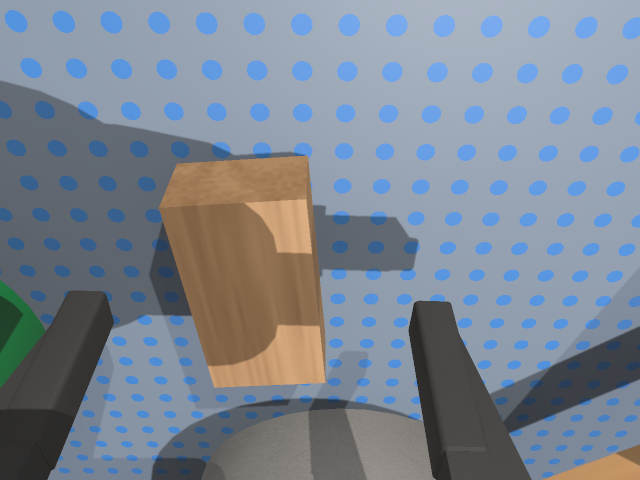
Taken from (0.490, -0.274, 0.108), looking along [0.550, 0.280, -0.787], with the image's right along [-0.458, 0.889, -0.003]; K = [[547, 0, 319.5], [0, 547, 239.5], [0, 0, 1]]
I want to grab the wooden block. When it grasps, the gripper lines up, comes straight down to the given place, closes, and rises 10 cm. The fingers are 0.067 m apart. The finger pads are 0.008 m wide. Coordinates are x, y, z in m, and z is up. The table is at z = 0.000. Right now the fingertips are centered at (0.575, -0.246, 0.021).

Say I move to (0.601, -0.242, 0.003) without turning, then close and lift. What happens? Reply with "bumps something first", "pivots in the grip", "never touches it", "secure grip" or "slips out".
secure grip

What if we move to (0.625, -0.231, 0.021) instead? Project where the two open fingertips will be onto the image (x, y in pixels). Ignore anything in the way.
(118, 438) and (356, 444)

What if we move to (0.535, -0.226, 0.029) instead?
(263, 234) and (627, 246)

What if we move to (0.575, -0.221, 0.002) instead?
(227, 285) and (479, 292)

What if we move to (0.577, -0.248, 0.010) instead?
(112, 277) and (391, 286)

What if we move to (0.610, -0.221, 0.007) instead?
(180, 376) and (409, 382)

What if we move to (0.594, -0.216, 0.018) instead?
(210, 382) and (464, 388)
